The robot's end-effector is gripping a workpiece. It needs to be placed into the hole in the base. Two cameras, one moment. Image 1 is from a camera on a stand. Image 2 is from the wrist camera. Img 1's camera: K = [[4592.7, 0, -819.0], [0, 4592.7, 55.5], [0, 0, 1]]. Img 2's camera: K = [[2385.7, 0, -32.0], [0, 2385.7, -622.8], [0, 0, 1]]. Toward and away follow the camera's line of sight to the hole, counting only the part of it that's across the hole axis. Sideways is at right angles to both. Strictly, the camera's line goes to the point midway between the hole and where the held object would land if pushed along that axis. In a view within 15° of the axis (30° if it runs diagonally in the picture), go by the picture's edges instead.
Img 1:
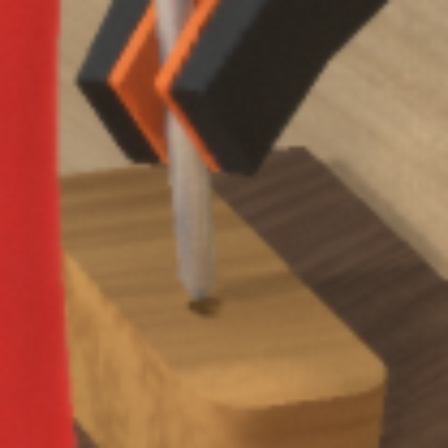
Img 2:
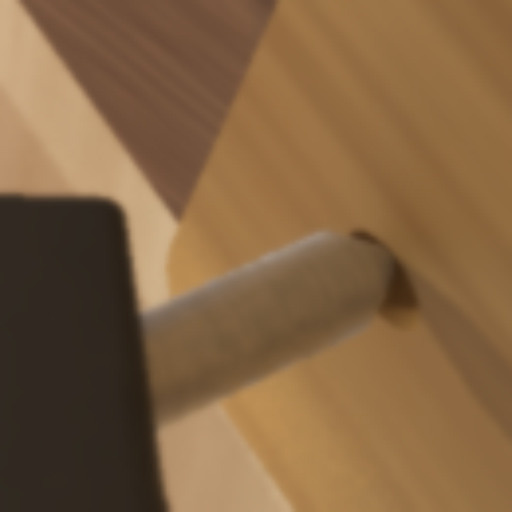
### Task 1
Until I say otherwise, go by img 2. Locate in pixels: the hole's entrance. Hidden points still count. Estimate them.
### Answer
[382, 280]

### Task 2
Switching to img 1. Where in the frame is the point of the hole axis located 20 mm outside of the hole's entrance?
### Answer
[220, 167]

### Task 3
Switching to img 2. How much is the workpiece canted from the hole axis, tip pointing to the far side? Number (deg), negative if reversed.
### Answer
12

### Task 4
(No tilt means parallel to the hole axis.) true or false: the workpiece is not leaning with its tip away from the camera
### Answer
false

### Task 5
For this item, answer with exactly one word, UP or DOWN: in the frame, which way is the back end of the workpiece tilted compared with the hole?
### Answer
UP

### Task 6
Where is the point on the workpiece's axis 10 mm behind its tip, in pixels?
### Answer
[226, 335]

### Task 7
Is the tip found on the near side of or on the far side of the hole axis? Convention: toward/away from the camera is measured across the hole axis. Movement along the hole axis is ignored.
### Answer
Near side

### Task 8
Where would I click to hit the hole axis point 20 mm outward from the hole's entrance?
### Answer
[45, 507]

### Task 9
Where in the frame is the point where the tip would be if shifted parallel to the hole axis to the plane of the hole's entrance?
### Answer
[388, 258]

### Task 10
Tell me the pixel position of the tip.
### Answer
[383, 261]

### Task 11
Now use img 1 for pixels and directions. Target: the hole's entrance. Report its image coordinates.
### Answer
[208, 307]

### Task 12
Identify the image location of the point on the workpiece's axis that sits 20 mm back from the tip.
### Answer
[186, 148]

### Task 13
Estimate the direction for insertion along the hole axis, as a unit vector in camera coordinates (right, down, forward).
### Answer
[0.02, 0.91, 0.42]

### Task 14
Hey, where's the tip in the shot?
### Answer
[199, 298]

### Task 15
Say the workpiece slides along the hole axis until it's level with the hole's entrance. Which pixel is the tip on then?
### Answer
[199, 300]

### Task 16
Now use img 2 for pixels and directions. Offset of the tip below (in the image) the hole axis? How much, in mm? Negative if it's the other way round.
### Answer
-0.7

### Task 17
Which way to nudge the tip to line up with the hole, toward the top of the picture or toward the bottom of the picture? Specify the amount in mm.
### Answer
0.7 mm down

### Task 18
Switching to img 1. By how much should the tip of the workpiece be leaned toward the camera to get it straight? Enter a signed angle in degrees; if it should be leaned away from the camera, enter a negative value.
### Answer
-10°

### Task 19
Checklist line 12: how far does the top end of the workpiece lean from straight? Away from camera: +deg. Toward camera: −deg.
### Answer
10°

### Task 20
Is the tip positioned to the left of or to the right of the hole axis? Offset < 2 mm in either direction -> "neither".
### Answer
neither

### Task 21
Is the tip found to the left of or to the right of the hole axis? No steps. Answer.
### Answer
Left
